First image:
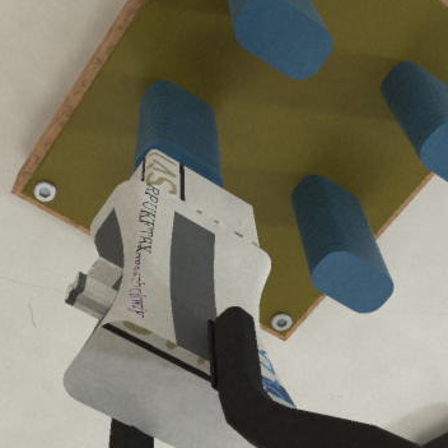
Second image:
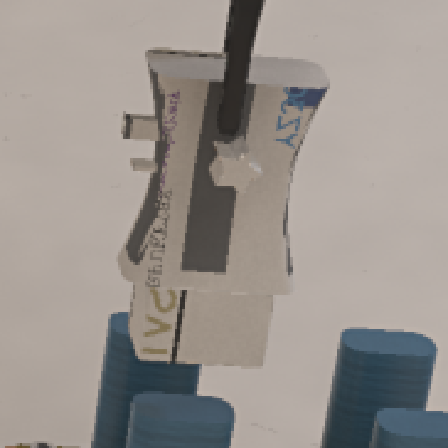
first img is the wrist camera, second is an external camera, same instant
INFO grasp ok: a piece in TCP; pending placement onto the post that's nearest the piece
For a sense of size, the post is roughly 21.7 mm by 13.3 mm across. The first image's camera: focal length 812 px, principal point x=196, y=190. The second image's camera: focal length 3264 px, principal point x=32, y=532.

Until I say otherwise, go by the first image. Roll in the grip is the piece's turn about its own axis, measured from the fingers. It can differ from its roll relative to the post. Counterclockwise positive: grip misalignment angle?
+9°
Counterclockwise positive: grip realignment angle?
-9°
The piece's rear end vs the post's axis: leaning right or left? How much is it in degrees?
0 degrees
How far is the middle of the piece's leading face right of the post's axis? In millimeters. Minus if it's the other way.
+1
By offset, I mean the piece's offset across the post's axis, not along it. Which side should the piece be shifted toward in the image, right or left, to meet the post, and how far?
Left, 1 mm
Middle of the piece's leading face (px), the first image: x=181, y=208
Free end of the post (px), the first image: x=178, y=180
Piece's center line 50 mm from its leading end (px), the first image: x=183, y=354
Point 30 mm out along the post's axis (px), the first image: x=178, y=248
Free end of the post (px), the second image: x=184, y=407
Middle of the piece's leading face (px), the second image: x=194, y=346
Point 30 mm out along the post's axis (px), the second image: x=204, y=277
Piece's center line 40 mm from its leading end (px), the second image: x=222, y=167
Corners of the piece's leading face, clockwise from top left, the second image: x=126, y=324, x=250, y=332, x=264, y=369, x=137, y=360
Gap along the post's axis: 14 mm
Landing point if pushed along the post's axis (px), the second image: x=185, y=406
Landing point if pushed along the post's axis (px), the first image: x=181, y=179
